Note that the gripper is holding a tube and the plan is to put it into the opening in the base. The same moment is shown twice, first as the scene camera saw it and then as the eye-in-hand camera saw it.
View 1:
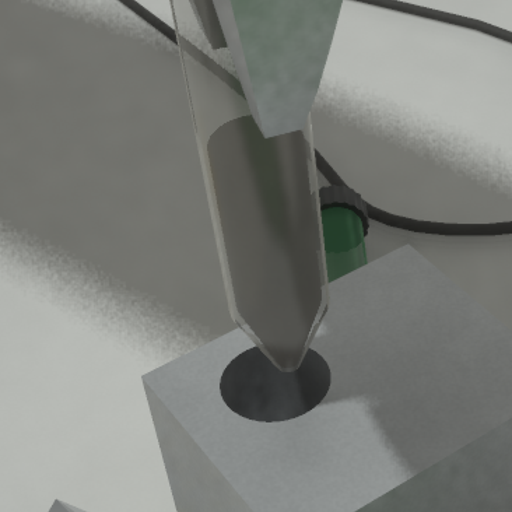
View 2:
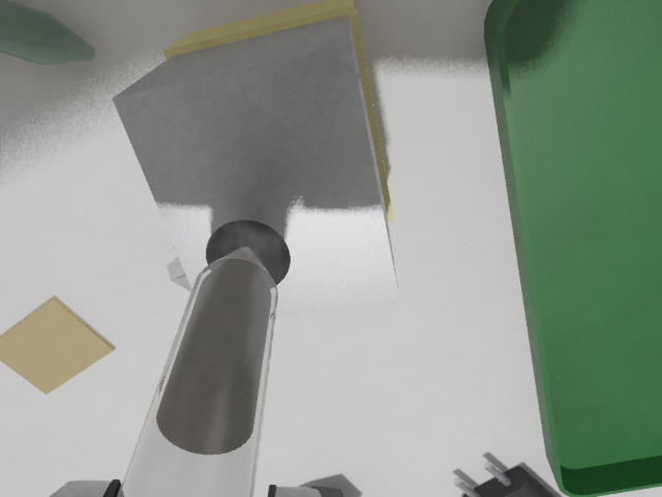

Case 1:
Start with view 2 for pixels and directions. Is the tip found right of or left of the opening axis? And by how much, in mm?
0.8 mm left
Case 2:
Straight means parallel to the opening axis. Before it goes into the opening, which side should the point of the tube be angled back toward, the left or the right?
It should be angled back toward the right.
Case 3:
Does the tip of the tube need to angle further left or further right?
Further right
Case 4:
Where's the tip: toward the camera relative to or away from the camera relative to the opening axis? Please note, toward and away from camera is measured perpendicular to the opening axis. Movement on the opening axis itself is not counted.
toward
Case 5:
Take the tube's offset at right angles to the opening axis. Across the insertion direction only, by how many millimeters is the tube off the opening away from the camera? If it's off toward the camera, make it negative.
-2.8 mm
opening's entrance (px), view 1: (275,380)
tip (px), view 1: (288,363)
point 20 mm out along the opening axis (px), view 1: (263,301)
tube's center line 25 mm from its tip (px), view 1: (273,263)
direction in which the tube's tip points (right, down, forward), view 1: [0.02, 0.69, 0.73]
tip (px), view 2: (245,254)
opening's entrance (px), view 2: (248,257)
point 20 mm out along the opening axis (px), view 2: (233,306)
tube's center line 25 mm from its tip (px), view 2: (229,321)
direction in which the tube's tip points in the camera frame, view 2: [-0.01, -0.51, 0.86]
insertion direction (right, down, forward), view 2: [0.02, -0.50, 0.87]
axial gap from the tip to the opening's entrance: 3.4 mm
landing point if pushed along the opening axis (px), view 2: (247,247)
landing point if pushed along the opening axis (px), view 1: (290,376)
